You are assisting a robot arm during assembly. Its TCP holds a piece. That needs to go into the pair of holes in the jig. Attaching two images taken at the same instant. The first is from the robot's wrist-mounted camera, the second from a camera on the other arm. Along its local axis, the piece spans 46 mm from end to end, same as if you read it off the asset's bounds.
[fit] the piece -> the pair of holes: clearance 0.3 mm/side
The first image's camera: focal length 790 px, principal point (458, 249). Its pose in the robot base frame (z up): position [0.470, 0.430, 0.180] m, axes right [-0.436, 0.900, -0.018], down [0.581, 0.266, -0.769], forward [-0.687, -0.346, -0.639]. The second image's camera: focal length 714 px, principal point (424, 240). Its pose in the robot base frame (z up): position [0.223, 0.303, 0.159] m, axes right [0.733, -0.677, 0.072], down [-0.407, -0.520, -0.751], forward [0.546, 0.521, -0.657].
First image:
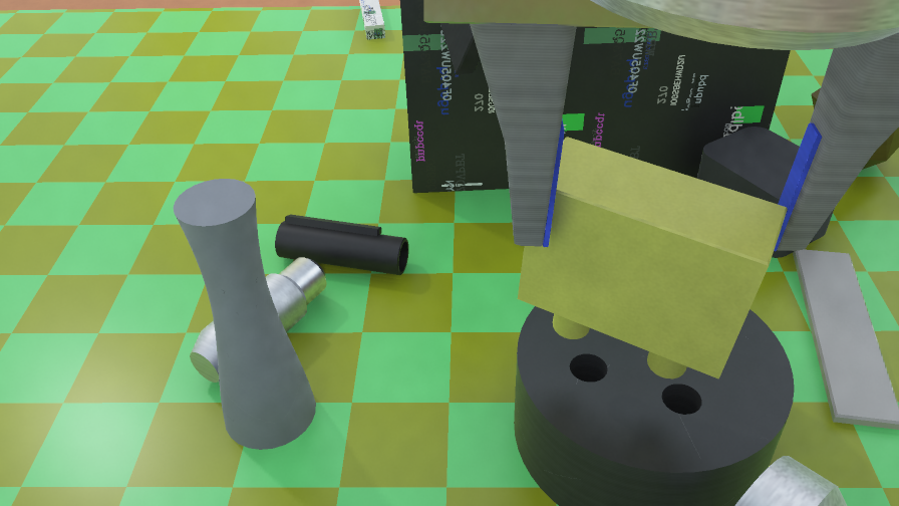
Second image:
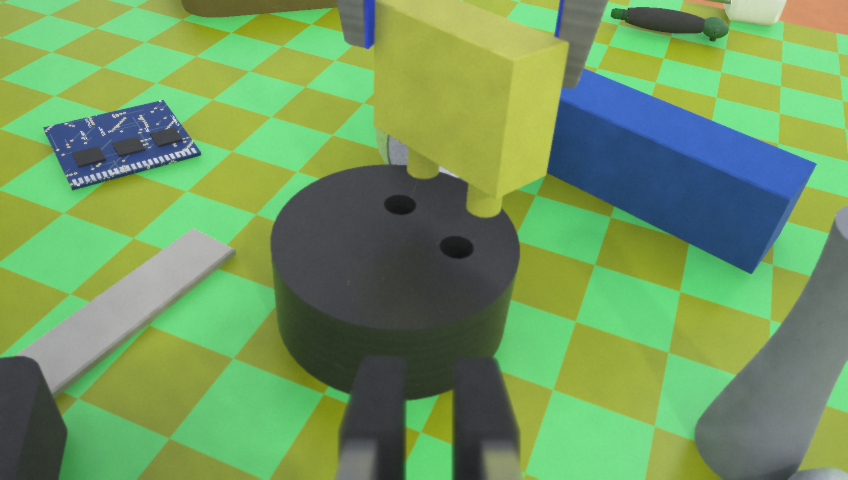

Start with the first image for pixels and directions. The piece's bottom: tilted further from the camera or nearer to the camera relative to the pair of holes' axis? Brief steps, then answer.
Bottom at (617, 345)
30 mm back along its center line: (642, 254)
If it were straight, that would be at (633, 246)
The difference has a component of 5.5 px nearer to the camera
At about 2.99 px/mm, that's 5.5 / 2.99 = 1.8 mm
Its back end leans asin(1.8 / 30) = 3° that way, so its bottom points further from the camera
So: Further
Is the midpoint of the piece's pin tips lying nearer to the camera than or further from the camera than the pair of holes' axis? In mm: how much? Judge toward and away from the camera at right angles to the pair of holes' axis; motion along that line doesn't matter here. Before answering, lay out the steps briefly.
The first image: bottom at (617, 345), pair of holes at (634, 382)
The second image: bottom at (452, 190), pair of holes at (427, 225)
Let g be the gap along the axis, d the offset away from the first image's camera, and s the offset to the right in the first image
s ≈ -5.4 mm
In the first image it looks 7.8 mm out along the axis: 0.67 g + 0.74 d + 0.01 s = 7.8
In the second image it looks 10.0 mm out along the axis: 0.77 g - 0.53 d + 0.36 s = 10.0
Solving: g = 14.1 mm, d = -2.1 mm
So: Nearer, 2.1 mm
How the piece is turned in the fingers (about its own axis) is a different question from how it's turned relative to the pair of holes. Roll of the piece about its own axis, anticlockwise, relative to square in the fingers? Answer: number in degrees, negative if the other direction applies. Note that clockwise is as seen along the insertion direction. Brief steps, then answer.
Across its bottom, its midline runs from (554, 319) to (684, 371)
Square in the fingers, that would run from (549, 343) to (685, 346)
So it's rolled about 28° clockwise
So: -28
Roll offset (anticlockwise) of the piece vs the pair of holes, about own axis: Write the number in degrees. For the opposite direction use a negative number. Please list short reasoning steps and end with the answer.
Across its bottom, its midline runs from (554, 319) to (684, 371)
Matched to the pair of holes, that would run from (553, 320) to (684, 370)
So it's rolled about 1° clockwise
So: -1
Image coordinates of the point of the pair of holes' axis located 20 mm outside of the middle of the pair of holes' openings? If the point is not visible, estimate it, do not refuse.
(644, 325)
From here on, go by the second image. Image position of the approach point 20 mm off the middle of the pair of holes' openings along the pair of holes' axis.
(433, 167)
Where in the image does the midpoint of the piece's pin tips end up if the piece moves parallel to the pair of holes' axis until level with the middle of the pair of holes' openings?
(447, 230)
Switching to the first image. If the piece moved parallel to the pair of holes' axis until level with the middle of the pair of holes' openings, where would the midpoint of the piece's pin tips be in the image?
(611, 384)
